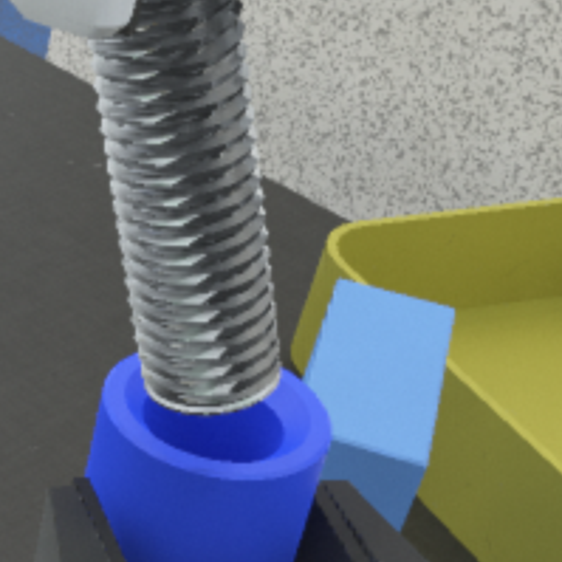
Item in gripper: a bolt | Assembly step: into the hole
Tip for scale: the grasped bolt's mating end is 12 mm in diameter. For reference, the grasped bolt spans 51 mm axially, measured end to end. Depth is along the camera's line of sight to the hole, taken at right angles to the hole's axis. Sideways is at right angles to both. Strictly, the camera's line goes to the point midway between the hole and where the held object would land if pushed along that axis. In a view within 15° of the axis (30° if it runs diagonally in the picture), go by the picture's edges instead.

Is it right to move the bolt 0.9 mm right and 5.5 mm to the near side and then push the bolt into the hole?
Not yet. That move goes the wrong way. Tilt the bolt's tail end 17° right, pivoting on its tip. Shift the bolt 0.9 mm right and 5.5 mm to the far side. Then guide it straight in.
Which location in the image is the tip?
(211, 380)
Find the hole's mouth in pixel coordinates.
(216, 405)
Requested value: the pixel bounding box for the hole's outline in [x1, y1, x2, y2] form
[145, 364, 289, 449]
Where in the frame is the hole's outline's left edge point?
(146, 388)
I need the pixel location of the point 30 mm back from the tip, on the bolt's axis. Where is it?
(171, 80)
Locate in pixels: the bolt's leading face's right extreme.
(280, 380)
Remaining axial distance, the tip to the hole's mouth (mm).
6.7 mm
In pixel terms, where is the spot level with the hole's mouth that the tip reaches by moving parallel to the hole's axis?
(197, 437)
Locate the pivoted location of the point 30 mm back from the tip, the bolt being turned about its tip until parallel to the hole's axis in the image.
(287, 80)
